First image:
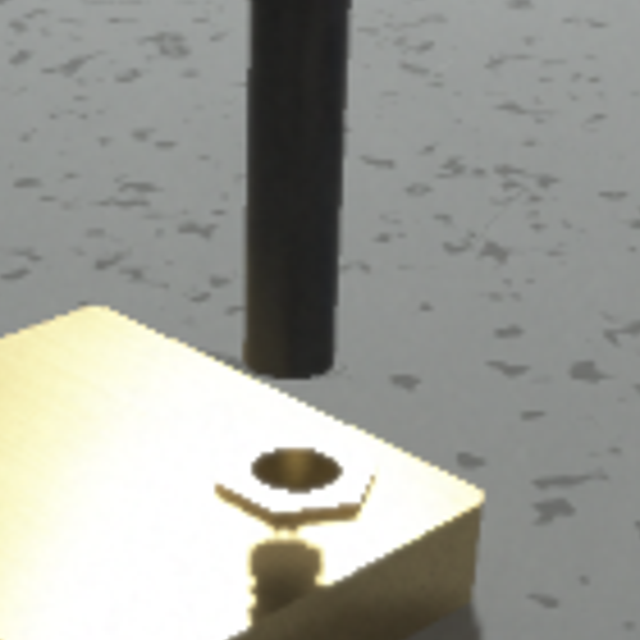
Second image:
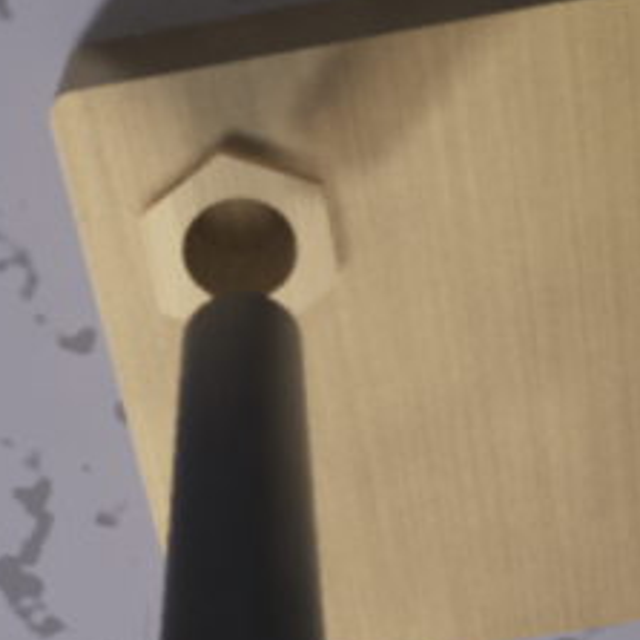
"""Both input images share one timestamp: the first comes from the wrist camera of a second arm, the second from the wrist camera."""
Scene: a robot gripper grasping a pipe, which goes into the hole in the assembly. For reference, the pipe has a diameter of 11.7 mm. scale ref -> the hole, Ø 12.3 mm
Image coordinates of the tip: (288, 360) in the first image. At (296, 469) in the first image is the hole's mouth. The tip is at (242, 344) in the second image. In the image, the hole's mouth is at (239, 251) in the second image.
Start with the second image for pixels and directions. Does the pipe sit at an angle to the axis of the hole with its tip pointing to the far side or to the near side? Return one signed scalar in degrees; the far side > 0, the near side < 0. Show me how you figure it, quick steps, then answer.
Tip at (242, 344)
30 mm back along its center line: (242, 555)
If it were straight, that would be at (247, 549)
The difference has a component of 6.0 px to the far side
At about 10.67 px/mm, that's 6.0 / 10.67 = 0.6 mm
Its back end leans asin(0.6 / 30) = 1° that way, so its tip points to the near side
Answer: -1
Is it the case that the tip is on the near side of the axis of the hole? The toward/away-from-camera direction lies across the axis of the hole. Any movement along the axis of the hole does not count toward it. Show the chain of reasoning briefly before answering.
The second image: tip at (242, 344), hole at (239, 251)
The first image: tip at (288, 360), hole at (296, 469)
Let g be the gap along the axis, d the offset away from the second image's camera, and s the offset to the right in the second image
s ≈ 0.0 mm
In the second image it looks 8.9 mm out along the axis: 0.45 g + 0.89 d = 8.9
In the first image it looks 13.8 mm out along the axis: 0.87 g + 0.39 d - 0.3 s = 13.8
Solving: g = 14.7 mm, d = 2.6 mm
Answer: no
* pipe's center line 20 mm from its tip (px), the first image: (293, 209)
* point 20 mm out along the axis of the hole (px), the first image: (301, 329)
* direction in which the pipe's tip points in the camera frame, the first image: [-0.04, 0.83, 0.55]
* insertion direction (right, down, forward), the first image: [-0.04, 0.82, 0.57]
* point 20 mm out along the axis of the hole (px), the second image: (242, 350)
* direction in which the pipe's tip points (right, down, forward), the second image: [0.00, -0.42, 0.91]
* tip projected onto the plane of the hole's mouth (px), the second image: (240, 272)
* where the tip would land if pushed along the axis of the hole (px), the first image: (285, 461)
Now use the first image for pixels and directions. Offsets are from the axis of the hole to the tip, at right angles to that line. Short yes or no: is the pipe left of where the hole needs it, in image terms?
Yes
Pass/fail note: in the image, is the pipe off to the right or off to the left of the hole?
Off to the left
